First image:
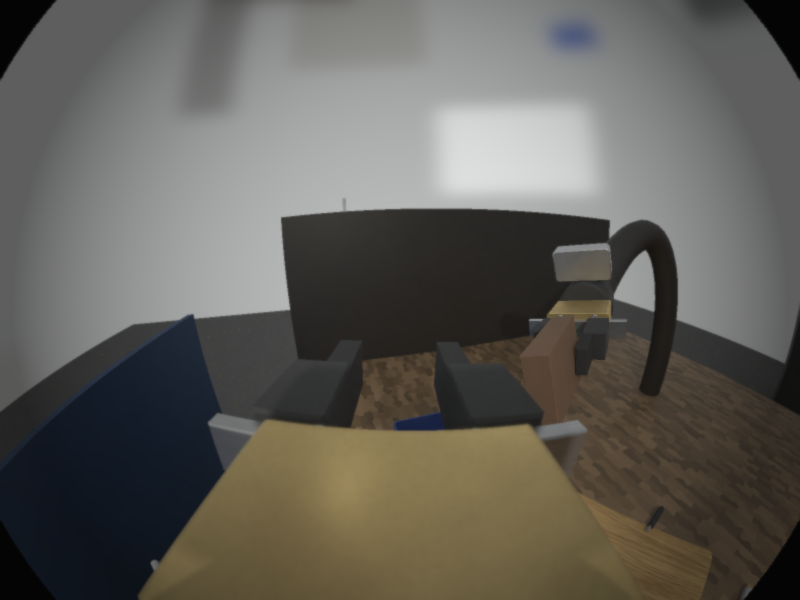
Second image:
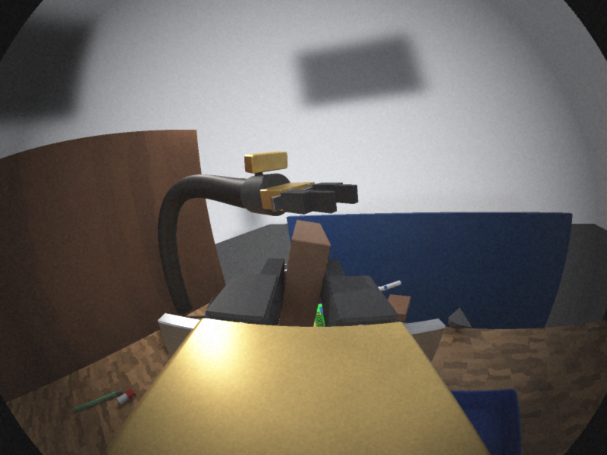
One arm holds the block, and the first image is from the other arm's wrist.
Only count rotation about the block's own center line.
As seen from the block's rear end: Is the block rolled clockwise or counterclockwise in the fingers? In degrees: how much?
Clockwise, 8 degrees

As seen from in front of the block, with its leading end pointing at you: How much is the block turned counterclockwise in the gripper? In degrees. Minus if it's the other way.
8

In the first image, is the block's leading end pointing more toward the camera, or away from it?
Toward
